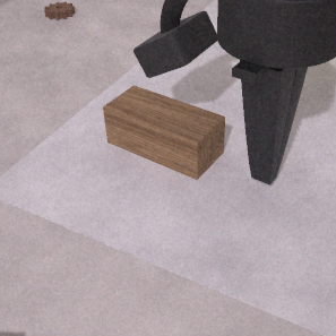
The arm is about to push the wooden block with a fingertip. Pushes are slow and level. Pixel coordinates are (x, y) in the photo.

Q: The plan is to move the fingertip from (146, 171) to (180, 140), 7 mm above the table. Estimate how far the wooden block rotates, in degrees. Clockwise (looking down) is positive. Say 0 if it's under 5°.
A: -23
